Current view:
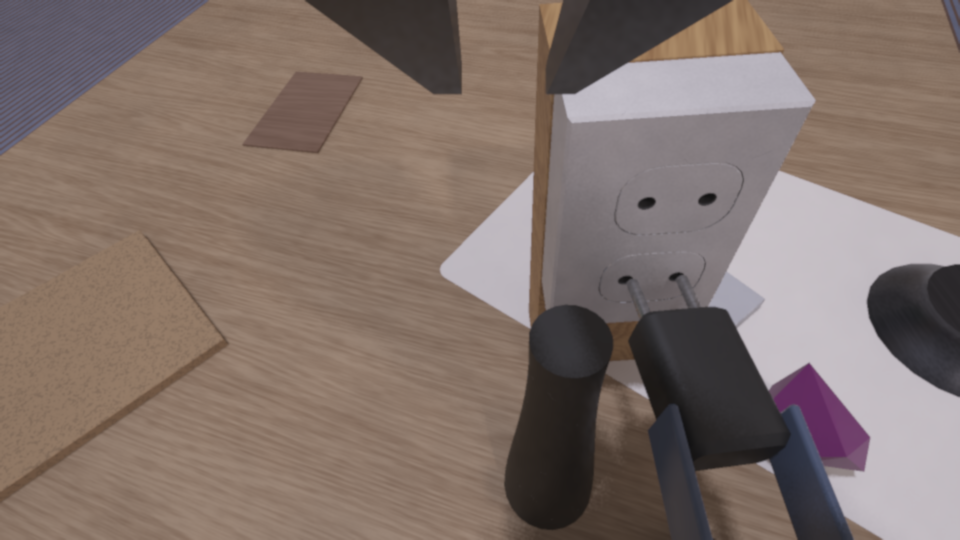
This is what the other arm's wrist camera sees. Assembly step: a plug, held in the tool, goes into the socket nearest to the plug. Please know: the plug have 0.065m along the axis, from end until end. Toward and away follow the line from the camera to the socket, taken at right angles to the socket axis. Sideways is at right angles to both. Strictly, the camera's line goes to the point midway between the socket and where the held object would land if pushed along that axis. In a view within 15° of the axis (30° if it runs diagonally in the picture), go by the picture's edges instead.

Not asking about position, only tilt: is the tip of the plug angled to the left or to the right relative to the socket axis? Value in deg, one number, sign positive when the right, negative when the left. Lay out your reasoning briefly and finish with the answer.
Tip at (656,279)
50 mm back along its center line: (712,409)
If it were straight, that would be at (696,410)
The difference has a component of 15.5 px to the right
At about 3.46 px/mm, that's 15.5 / 3.46 = 4.5 mm
Its rear end leans asin(4.5 / 50) = 5° that way, so its tip points to the left
=> -5
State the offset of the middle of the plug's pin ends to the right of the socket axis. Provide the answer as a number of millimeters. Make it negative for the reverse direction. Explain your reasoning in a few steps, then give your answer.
Tip at (656,279), socket at (650,278)
Gap along the axis ≈ 3.7 mm
Pushed straight in, it lands at (654,271)
Its miss has a component of 5.0 px to the right
Scale that way ≈ 2.82 px/mm
Offset = 5.0 / 2.82 = 1.8 mm
=> 1.8
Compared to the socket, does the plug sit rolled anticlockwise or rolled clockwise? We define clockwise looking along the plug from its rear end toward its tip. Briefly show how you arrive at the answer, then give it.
Across its tip, its midline runs from (626,282) to (686,277)
Matched to the socket, that would run from (625,284) to (687,275)
So it's rolled about 7° clockwise
=> Clockwise
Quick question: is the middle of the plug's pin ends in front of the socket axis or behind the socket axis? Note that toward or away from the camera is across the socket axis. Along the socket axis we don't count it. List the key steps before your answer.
Tip at (656,279), socket at (650,278)
Gap along the axis ≈ 3.7 mm
Pushed straight in, it lands at (654,271)
Its miss has a component of 5.8 px toward the viewer
Scale that way ≈ 1.53 px/mm
Offset = 5.8 / 1.53 = 3.8 mm
=> In front
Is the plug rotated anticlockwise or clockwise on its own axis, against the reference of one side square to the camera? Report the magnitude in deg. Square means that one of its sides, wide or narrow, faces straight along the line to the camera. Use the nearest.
Clockwise, 31°
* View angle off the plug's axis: 59°
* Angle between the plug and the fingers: 7°
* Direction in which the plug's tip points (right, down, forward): [-0.14, -0.78, 0.61]
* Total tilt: 6°
